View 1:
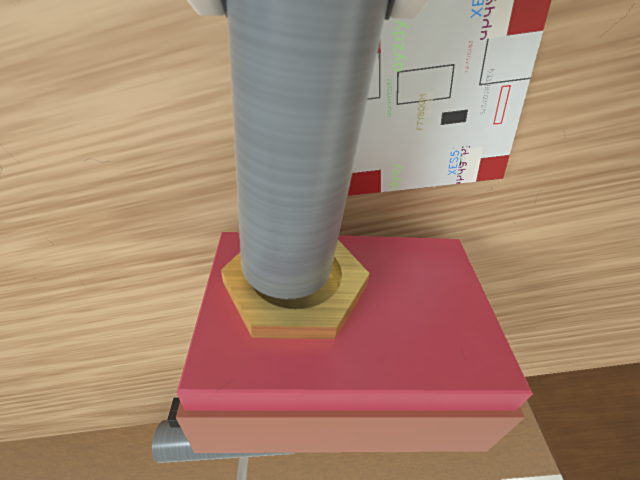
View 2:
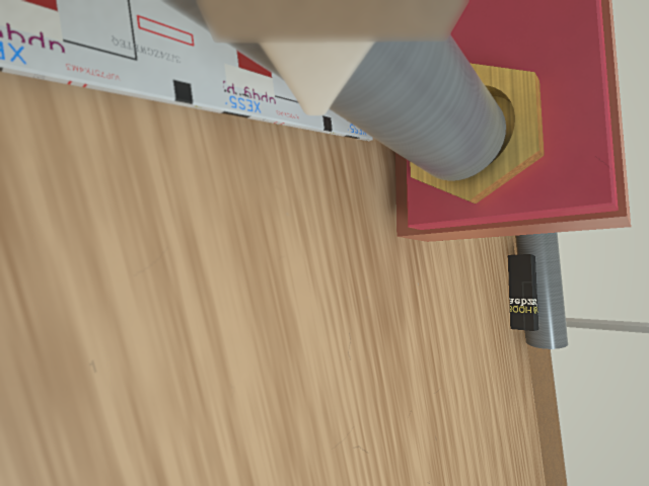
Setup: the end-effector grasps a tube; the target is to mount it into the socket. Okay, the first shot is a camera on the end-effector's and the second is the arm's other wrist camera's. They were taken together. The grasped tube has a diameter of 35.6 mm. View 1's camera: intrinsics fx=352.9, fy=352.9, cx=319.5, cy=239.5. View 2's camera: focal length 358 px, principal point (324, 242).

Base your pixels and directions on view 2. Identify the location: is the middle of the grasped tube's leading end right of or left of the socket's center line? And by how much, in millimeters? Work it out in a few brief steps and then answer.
Leading end at (458, 137), socket at (466, 130)
Gap along the axis ≈ 3.1 mm
Pushed straight in, it lands at (461, 140)
Its miss has a component of 5.3 px left
Scale that way ≈ 2.52 px/mm
Offset = 5.3 / 2.52 = 2.1 mm
=> Left, 2.1 mm

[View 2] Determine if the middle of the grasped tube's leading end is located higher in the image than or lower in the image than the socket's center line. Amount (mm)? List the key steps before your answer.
Leading end at (458, 137), socket at (466, 130)
Gap along the axis ≈ 3.1 mm
Pushed straight in, it lands at (461, 140)
Its miss has a component of 8.5 px down in the image
Scale that way ≈ 2.34 px/mm
Offset = 8.5 / 2.34 = 3.6 mm
=> Lower, 3.6 mm

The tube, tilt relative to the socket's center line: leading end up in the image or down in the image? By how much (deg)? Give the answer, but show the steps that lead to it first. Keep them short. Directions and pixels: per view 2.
Leading end at (458, 137)
50 mm back along its center line: (397, 79)
If it were straight, that would be at (392, 89)
The difference has a component of 8.4 px up in the image
At about 3.14 px/mm, that's 8.4 / 3.14 = 2.7 mm
Its tail end leans asin(2.7 / 50) = 3° that way, so its leading end points down in the image
=> Down, 3°

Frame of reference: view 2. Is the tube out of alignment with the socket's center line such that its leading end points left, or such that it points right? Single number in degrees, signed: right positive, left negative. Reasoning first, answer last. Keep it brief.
Leading end at (458, 137)
50 mm back along its center line: (397, 79)
If it were straight, that would be at (392, 89)
The difference has a component of 4.9 px right
At about 3.13 px/mm, that's 4.9 / 3.13 = 1.6 mm
Its tail end leans asin(1.6 / 50) = 2° that way, so its leading end points left
=> -2
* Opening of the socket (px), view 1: (296, 271)
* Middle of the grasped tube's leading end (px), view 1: (287, 262)
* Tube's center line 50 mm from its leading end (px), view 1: (295, 149)
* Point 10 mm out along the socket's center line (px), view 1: (296, 253)
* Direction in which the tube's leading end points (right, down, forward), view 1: [-0.12, 0.72, 0.69]
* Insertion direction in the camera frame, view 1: [-0.06, 0.74, 0.67]
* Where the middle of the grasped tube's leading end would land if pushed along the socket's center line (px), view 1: (287, 267)

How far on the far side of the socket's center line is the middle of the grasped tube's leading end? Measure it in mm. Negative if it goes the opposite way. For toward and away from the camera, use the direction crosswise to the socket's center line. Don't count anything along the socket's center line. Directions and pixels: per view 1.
+2.2

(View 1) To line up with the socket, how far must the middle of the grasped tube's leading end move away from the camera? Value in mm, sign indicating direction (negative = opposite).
-2.2
